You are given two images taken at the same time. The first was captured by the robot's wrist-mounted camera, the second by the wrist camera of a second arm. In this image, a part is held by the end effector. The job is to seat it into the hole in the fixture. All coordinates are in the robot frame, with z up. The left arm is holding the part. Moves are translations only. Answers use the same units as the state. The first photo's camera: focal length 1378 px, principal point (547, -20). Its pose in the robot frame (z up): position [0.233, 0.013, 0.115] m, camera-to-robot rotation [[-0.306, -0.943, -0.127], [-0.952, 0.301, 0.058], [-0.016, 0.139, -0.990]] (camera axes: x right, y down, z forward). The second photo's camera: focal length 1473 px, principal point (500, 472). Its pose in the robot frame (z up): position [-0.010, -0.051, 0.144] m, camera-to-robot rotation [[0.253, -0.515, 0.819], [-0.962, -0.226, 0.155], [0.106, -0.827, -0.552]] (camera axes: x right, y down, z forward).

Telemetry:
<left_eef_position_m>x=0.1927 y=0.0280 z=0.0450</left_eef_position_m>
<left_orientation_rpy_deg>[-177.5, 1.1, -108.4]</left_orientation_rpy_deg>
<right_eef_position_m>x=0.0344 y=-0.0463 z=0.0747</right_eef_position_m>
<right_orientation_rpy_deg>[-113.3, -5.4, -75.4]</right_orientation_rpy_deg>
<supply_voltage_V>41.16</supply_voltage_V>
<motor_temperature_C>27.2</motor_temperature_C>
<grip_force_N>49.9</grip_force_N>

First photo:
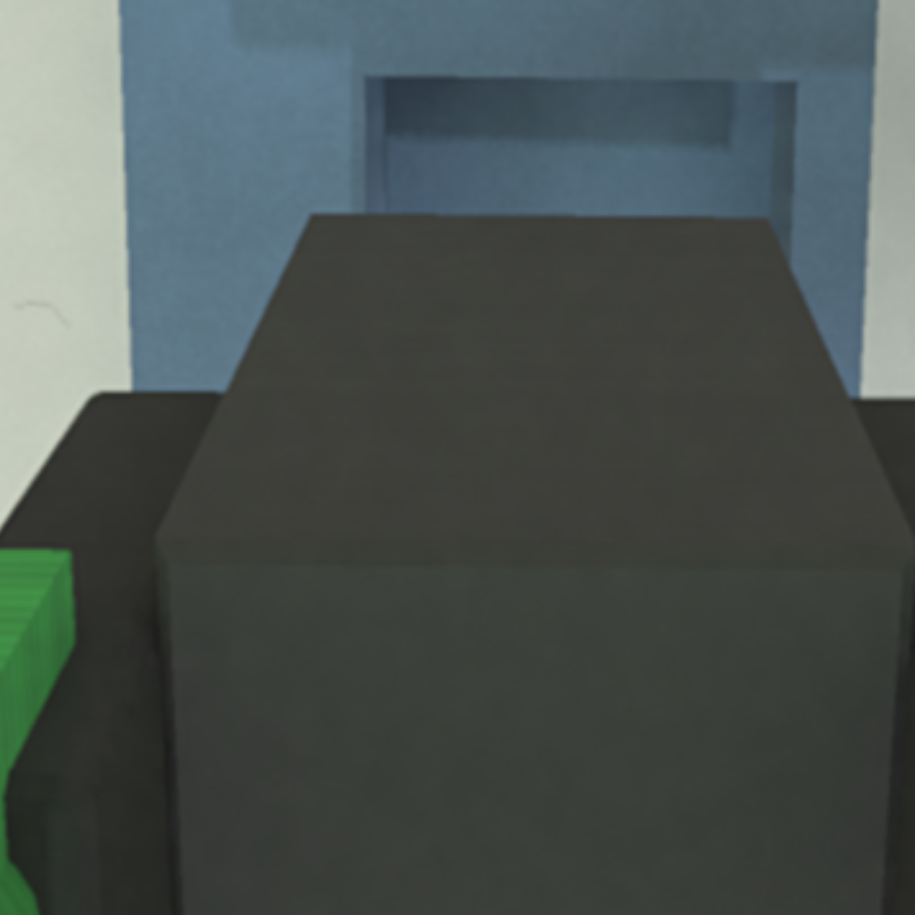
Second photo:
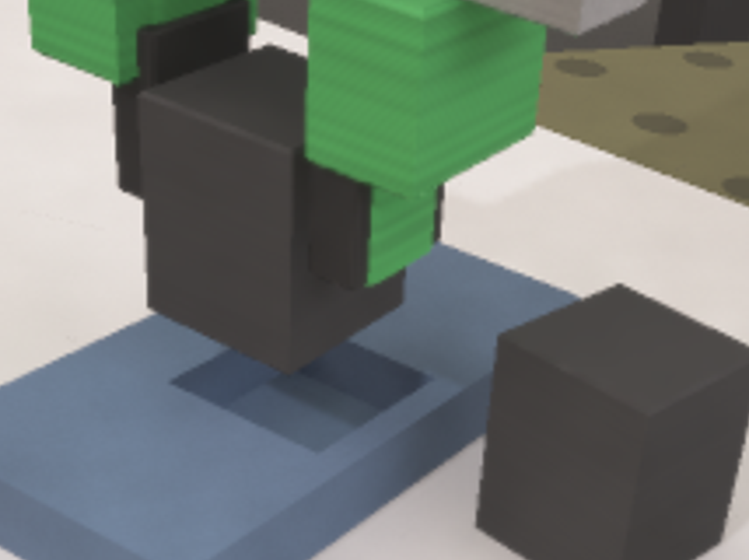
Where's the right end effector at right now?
x=0.0344 y=-0.0463 z=0.0747
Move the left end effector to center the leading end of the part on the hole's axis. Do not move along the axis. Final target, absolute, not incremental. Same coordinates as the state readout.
x=0.1958 y=0.0241 z=0.0450
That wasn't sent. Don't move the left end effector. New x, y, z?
x=0.1927 y=0.0280 z=0.0450
